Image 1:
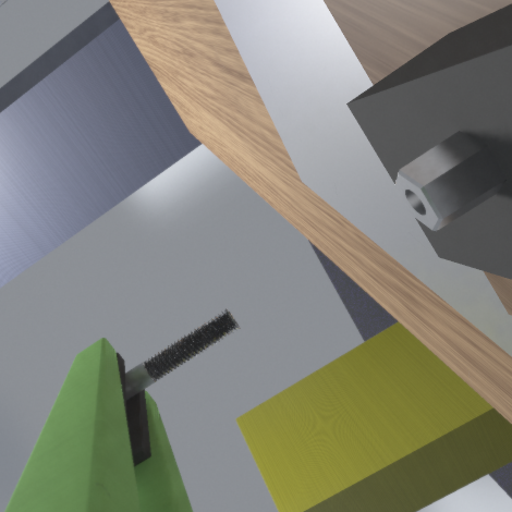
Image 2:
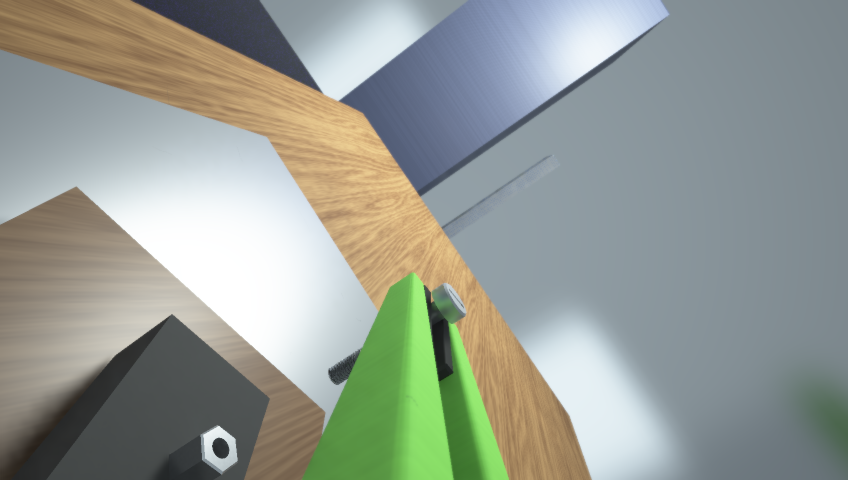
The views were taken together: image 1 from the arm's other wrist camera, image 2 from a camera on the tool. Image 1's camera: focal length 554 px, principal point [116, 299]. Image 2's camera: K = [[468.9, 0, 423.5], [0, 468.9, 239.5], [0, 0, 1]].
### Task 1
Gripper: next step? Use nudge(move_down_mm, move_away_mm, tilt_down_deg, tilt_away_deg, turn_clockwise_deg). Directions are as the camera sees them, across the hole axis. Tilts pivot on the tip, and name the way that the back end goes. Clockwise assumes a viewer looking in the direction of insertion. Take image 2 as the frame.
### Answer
nudge(0.0, 0.1, 0, 0, 0)
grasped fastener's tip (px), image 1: [233, 318]
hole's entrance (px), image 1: [415, 202]
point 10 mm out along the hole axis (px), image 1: [354, 240]
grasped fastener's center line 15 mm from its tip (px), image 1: [155, 368]
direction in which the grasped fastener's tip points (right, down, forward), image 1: [0.81, -0.55, -0.18]
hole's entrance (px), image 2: [220, 448]
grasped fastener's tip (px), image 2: [333, 376]
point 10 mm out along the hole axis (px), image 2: [255, 426]
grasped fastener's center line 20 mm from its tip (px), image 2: [412, 326]
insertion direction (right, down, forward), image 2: [-0.81, 0.55, 0.18]
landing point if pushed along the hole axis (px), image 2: [220, 448]
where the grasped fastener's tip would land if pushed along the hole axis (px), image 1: [415, 202]
